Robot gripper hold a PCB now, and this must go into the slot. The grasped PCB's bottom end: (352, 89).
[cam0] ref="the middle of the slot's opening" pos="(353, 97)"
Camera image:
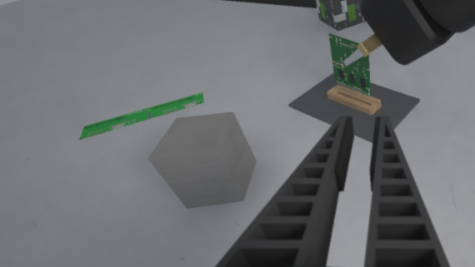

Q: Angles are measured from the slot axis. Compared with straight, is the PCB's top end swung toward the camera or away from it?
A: The top end is swung toward the camera.
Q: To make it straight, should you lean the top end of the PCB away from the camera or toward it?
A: away
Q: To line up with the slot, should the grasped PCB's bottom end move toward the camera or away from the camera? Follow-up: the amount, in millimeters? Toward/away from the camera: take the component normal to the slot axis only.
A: away, 0.6 mm
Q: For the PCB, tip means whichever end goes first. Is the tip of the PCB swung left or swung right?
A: It's swung left.
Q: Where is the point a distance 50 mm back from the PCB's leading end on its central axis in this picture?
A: (348, 48)
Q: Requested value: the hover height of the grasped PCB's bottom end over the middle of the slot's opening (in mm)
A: 12.2 mm
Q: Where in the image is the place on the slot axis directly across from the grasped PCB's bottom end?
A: (351, 88)
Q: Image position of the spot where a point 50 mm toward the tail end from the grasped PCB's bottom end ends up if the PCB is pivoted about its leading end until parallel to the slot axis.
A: (345, 47)
